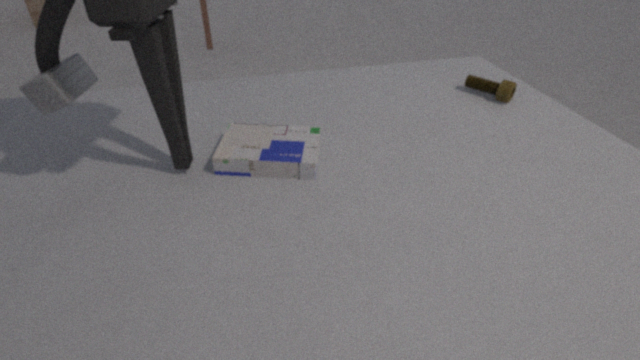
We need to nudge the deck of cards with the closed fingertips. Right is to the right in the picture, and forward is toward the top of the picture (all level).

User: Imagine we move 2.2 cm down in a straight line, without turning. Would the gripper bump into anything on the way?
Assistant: Yes
